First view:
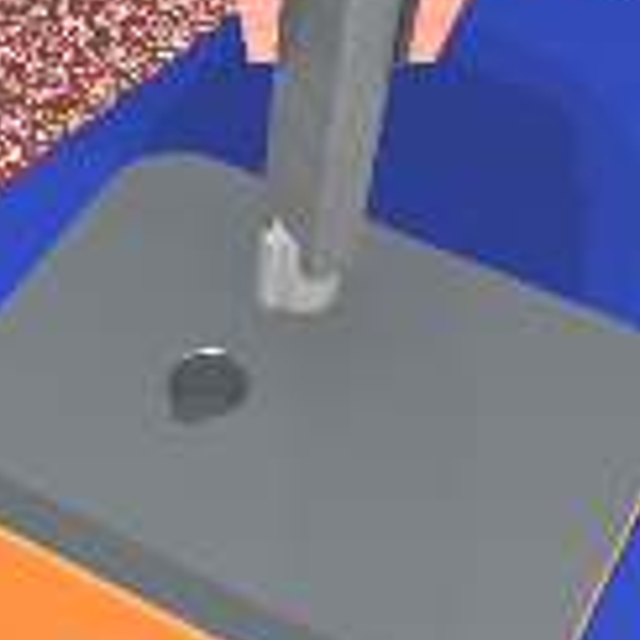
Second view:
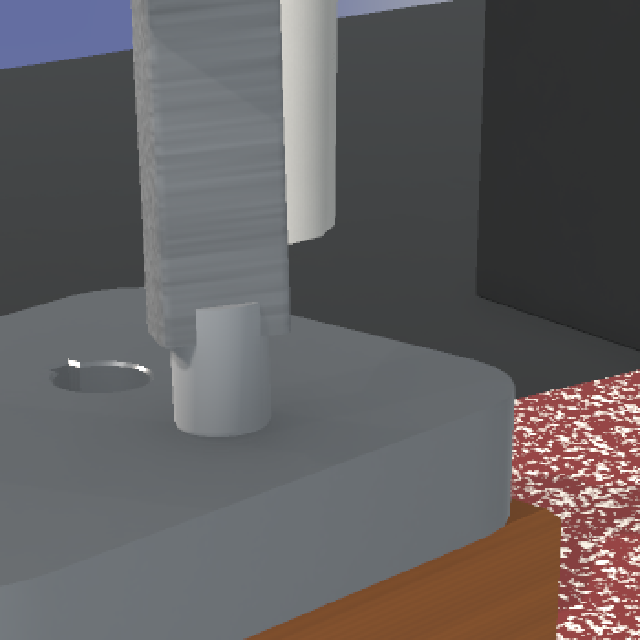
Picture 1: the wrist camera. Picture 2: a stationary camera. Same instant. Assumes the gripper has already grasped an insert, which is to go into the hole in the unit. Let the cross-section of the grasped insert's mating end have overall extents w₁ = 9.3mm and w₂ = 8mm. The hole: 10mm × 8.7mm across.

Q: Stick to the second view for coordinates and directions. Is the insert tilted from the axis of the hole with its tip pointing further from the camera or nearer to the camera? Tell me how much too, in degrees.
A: 0°
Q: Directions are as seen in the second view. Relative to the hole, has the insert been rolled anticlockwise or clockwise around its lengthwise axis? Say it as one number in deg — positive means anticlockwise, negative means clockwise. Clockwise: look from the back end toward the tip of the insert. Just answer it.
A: -31
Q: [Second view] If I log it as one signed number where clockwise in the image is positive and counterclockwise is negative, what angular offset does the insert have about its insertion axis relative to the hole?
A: 31°
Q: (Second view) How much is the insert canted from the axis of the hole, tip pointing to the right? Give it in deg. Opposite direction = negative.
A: +2
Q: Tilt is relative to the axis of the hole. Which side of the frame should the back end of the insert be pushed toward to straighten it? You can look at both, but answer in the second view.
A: Right
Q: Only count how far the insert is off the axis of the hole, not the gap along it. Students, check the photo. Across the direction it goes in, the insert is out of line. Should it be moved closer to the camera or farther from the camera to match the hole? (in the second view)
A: Farther
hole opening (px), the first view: x=207, y=382
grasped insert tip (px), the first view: x=301, y=286
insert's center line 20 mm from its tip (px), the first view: x=318, y=160
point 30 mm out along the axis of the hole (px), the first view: x=215, y=180
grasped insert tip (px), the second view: x=222, y=422
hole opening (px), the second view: x=101, y=377
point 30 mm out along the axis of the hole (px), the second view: x=94, y=37
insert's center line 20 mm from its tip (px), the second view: x=212, y=186
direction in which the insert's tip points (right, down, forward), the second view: [0.08, 0.93, 0.35]
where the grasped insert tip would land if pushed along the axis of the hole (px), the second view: x=222, y=425
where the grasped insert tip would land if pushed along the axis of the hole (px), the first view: x=301, y=288
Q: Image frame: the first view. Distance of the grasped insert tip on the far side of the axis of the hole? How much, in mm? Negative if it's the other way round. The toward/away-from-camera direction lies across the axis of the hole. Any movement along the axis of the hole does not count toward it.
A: +14
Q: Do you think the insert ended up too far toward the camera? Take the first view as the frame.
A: No
